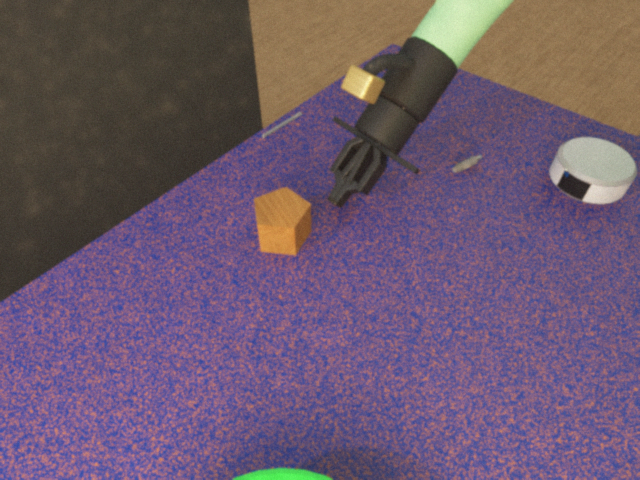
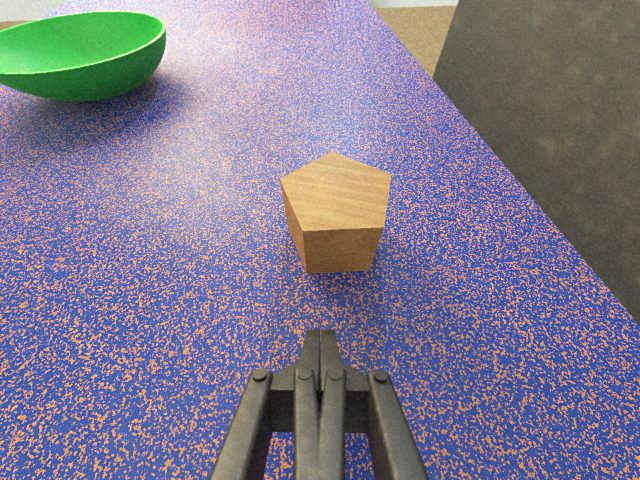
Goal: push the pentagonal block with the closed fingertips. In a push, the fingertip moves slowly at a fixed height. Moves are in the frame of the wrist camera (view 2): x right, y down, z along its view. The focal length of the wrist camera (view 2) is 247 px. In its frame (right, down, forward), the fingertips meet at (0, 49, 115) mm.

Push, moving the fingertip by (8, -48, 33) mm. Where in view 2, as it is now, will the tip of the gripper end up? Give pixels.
(332, 241)

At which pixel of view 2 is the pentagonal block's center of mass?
(335, 216)

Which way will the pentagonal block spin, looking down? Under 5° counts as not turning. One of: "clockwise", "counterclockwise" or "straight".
straight

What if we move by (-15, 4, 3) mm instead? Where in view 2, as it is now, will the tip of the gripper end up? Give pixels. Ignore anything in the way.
(289, 352)

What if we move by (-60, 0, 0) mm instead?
(192, 345)

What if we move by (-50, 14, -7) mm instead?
(205, 385)

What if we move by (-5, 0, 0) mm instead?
(308, 345)
